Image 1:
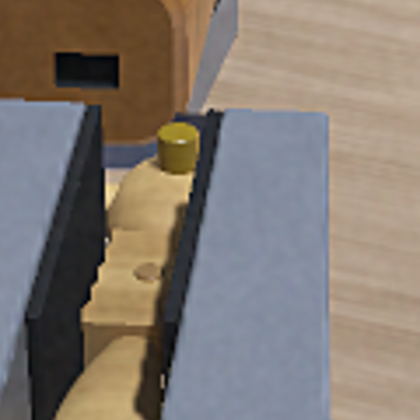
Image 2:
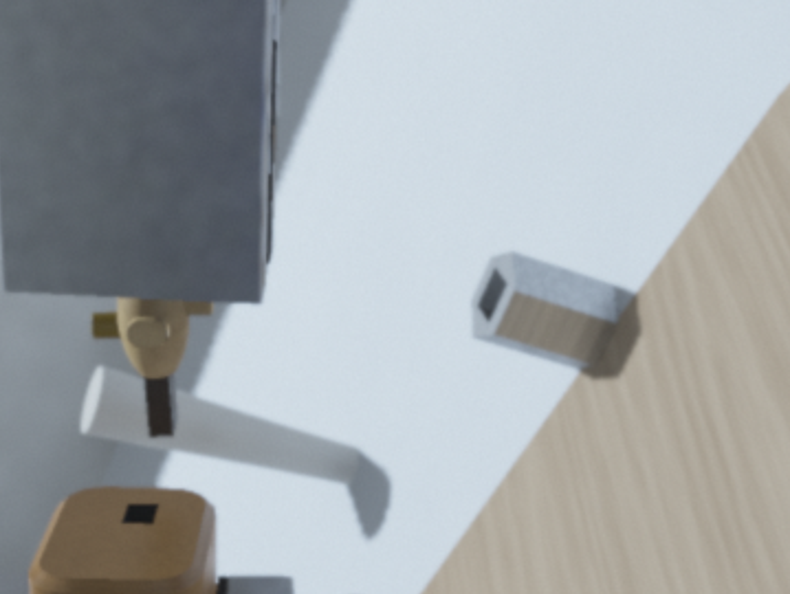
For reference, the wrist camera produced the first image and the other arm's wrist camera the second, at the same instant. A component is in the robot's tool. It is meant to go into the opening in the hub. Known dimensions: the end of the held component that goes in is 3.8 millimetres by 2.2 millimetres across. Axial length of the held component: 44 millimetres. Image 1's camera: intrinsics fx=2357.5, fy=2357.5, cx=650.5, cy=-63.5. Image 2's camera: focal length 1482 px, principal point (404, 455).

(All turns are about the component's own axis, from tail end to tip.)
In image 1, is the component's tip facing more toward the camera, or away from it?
away
